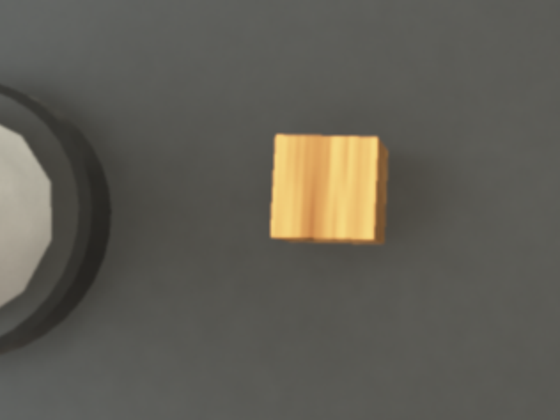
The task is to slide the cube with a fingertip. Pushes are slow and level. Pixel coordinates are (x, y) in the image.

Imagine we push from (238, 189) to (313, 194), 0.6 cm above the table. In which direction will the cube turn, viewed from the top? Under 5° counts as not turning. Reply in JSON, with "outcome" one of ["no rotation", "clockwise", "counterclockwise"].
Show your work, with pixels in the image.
In the image, it goes mostly right.
The center of mass is at (332, 191). Projected to the push's height, it's at (336, 194).
The push's line passes through the center of mass.
Pushing right, through the center of mass, slides it with almost no turn.
Answer: {"outcome": "no rotation"}
